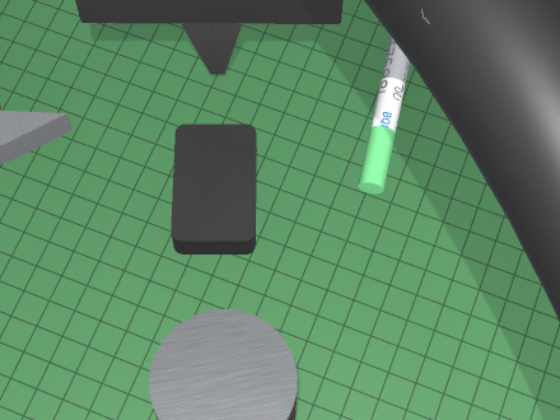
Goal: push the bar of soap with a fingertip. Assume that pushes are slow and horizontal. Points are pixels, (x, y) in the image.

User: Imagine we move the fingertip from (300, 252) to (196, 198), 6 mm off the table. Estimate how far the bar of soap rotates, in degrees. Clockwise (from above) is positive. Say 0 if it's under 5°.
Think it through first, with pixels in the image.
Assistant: In the image, it goes mostly left.
The center of mass is at (215, 188).
The push's line passes below the center of mass.
Pushing left, below the center of mass, turns it clockwise.
Answer: 33
